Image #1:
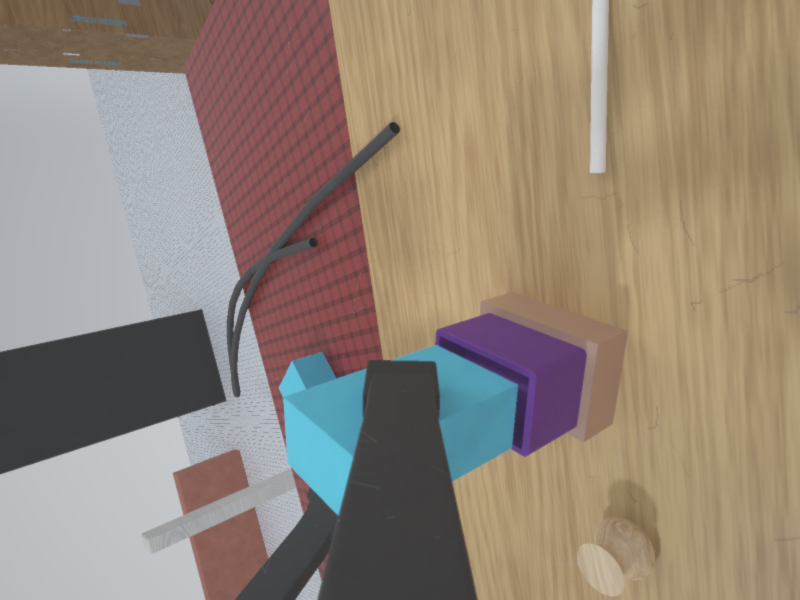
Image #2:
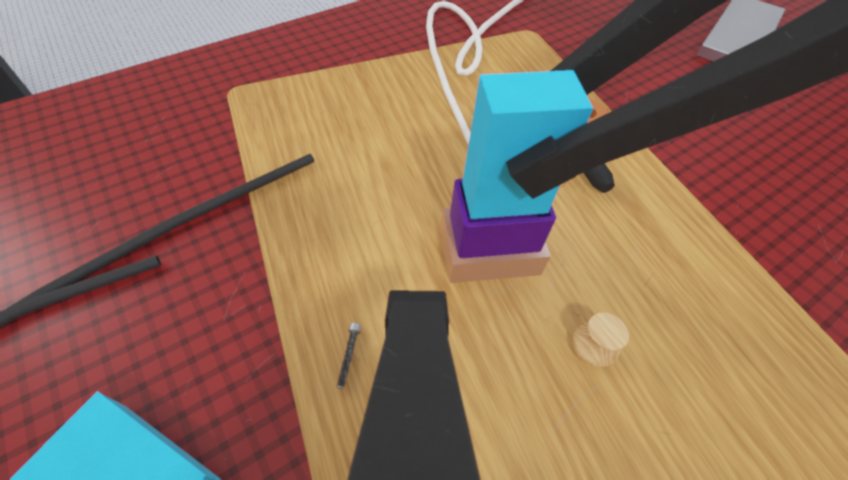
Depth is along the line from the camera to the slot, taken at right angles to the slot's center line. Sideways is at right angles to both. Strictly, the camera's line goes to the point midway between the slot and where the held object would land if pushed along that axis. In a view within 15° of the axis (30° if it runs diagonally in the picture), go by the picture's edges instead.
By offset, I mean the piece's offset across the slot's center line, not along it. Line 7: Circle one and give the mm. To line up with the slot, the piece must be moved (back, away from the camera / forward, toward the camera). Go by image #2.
Back, away from the camera, 1 mm
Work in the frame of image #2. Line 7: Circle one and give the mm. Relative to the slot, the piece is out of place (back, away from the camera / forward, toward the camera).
Forward, toward the camera, 1 mm
